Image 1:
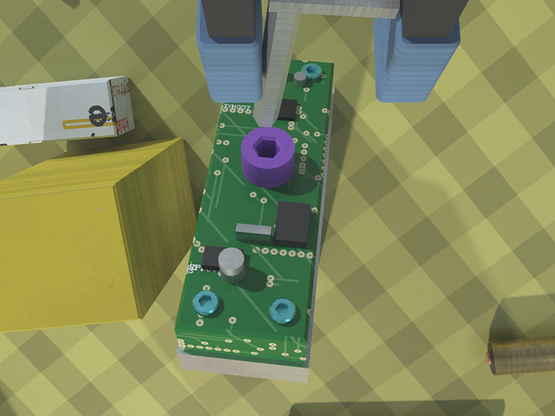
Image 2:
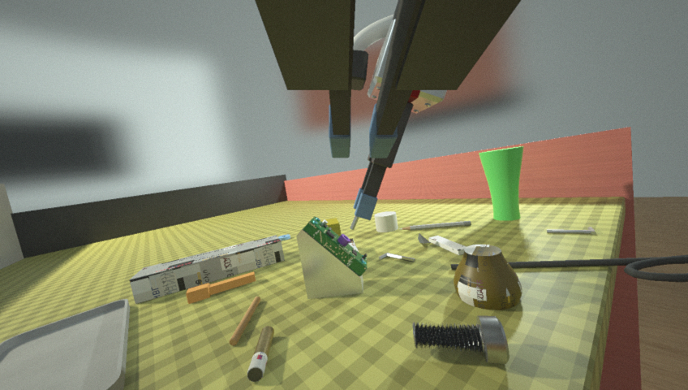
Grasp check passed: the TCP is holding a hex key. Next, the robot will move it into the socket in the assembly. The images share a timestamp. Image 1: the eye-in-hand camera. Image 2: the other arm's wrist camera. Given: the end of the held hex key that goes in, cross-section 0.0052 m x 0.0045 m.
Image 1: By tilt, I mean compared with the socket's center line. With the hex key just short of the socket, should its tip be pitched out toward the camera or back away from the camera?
Out toward the camera

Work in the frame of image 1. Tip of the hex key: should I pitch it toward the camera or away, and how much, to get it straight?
Toward, 18°

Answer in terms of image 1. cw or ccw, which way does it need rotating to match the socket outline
cw

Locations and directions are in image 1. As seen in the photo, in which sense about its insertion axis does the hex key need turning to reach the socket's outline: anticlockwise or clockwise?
clockwise

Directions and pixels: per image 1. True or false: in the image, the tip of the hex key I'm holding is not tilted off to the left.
False

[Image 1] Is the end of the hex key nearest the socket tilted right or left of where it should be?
left

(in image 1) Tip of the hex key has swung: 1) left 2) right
1

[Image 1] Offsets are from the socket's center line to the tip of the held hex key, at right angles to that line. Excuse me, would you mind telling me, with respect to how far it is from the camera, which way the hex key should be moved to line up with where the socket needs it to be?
Farther from the camera
